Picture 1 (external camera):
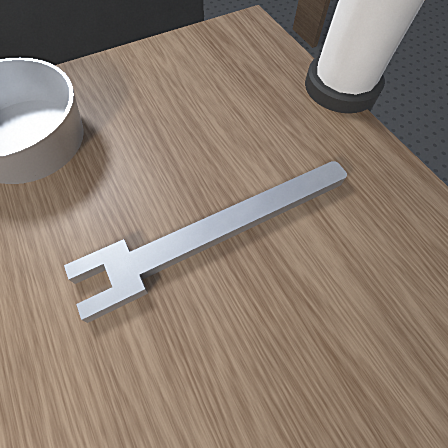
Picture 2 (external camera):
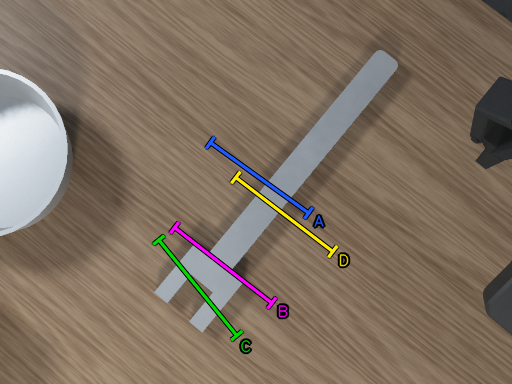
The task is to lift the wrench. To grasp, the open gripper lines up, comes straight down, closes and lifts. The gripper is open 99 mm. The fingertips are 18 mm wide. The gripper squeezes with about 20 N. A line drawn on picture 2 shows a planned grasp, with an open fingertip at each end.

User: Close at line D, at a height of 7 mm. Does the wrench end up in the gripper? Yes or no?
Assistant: Yes
